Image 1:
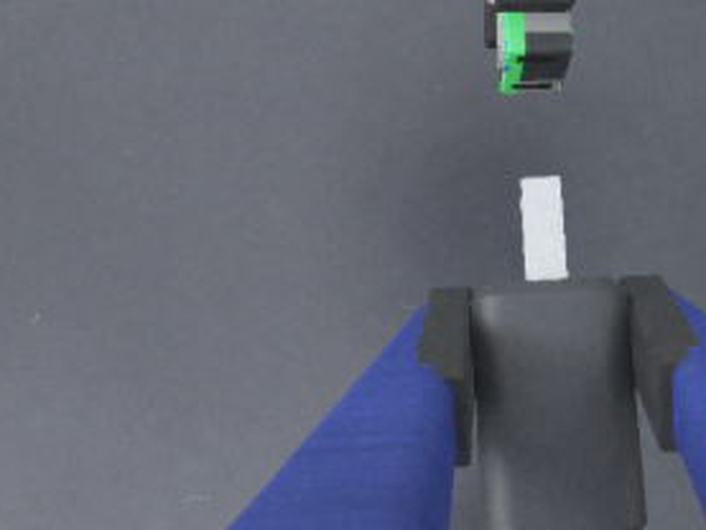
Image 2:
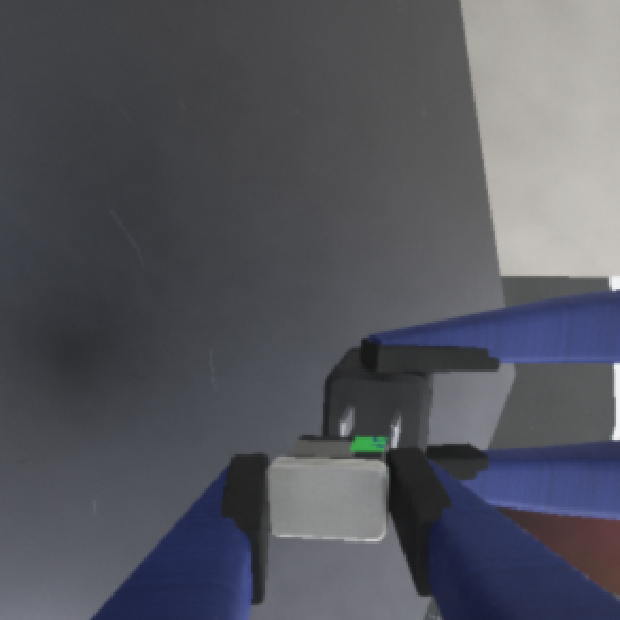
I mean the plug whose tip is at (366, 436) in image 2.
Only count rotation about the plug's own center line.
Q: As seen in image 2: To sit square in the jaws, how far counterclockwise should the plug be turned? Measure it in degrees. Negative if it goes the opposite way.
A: 0
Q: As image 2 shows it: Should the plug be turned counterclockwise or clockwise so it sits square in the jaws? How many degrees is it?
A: 0 degrees
